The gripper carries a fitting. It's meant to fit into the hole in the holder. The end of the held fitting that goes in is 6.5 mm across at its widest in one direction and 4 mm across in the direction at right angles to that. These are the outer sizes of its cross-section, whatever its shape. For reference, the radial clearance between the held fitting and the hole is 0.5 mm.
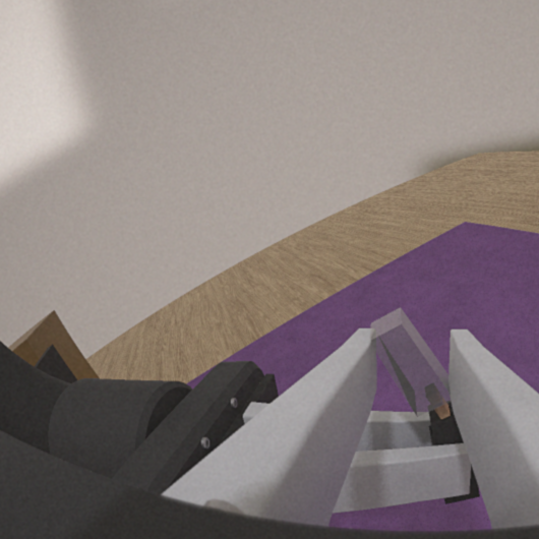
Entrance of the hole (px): [444, 411]
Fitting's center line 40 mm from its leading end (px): [394, 336]
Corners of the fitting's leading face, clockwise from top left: [439, 409], [448, 405], [450, 415], [441, 419]
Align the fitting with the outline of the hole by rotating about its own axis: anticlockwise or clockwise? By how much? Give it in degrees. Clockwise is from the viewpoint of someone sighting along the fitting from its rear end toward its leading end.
Hard to tell from this view: probably between 14.0 degrees clockwise and 14.0 degrees anticlockwise. I'd look again from closer, or from another side.
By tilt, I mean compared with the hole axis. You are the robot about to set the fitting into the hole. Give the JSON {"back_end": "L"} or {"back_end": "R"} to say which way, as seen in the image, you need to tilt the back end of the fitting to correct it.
{"back_end": "R"}
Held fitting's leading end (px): [445, 412]
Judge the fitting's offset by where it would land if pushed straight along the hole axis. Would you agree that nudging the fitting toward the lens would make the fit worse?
Yes
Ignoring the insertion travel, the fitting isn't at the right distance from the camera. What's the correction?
Move it farther from the camera.
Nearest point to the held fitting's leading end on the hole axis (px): [443, 407]
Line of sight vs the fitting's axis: 51.3 degrees
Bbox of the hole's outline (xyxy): [437, 405, 451, 417]
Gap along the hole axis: 2 mm
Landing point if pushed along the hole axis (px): [446, 416]
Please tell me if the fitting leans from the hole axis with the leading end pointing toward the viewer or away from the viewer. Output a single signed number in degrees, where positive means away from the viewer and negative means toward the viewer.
8.0
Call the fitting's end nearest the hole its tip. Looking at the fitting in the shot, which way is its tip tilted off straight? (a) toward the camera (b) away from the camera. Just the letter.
b
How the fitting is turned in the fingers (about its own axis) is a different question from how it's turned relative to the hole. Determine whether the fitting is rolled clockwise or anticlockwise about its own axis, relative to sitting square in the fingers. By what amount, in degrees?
Hard to tell from this view: probably between 3.0 degrees clockwise and 25.0 degrees anticlockwise. I'd look again from closer, or from another side.
